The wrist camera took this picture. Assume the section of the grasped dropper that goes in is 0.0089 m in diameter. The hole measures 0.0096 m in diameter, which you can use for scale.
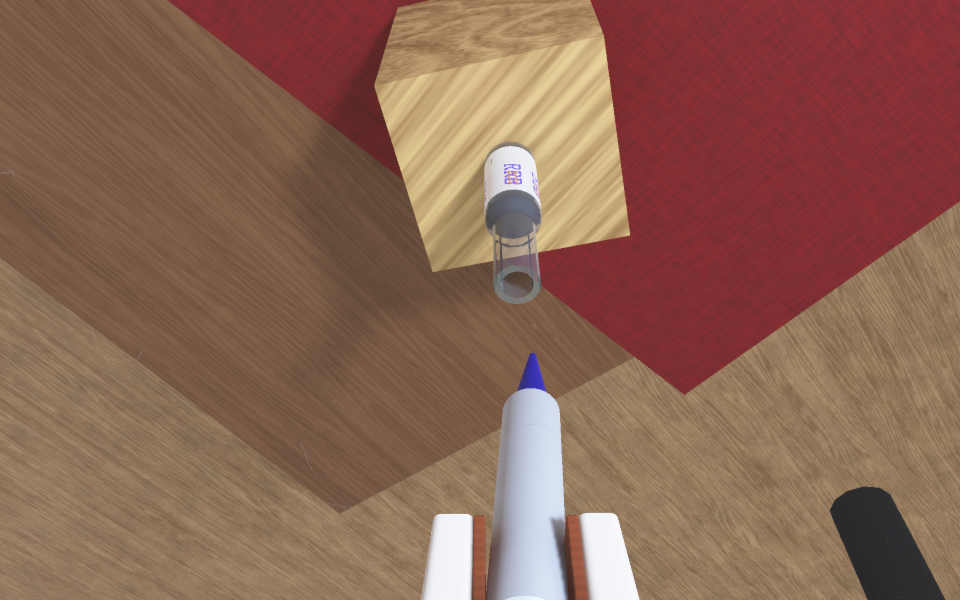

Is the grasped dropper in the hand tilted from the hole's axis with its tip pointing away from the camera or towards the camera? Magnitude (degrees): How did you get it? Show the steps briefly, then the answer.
If it were straight, the grasped dropper would be seen about 40° from end-on
It's seen about 25° from end-on
Its tail end leans 40 - 25 = 15° towards the camera, so its tip points away from the camera
Final answer: 15° away

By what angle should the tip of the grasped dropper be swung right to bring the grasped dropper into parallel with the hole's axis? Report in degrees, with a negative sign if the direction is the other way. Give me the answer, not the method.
-3

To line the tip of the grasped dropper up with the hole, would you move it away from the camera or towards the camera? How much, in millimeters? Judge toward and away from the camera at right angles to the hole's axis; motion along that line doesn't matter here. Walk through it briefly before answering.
Tip at (532, 355), hole at (517, 284)
Gap along the axis ≈ 37.6 mm
Pushed straight in, it lands at (526, 273)
Its miss has a component of 11.0 px towards the camera
Scale that way ≈ 2.78 px/mm
Offset = 11.0 / 2.78 = 4.0 mm
Final answer: 4.0 mm away
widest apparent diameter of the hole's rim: 32 px
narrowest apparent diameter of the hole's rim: 26 px
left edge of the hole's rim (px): (501, 286)
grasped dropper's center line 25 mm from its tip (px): (531, 402)
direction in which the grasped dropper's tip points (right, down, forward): [0.07, -0.35, 0.93]
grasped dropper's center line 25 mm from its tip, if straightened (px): (538, 426)
